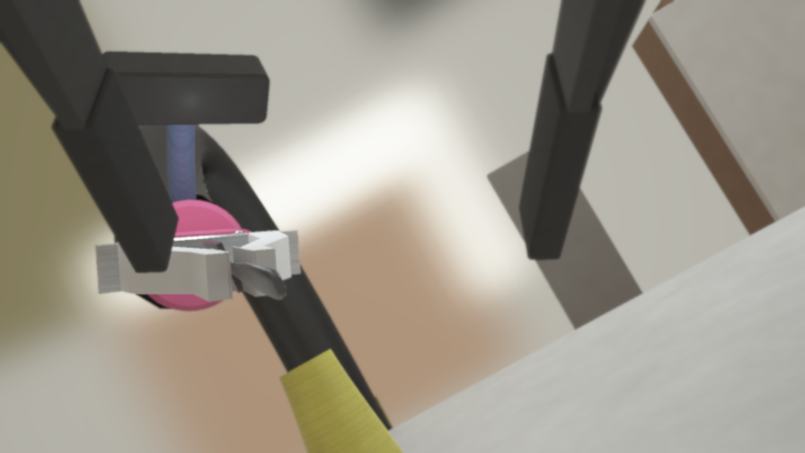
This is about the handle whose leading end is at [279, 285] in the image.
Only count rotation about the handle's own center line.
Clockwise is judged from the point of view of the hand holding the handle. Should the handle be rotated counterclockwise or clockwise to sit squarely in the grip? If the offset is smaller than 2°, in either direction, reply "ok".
counterclockwise
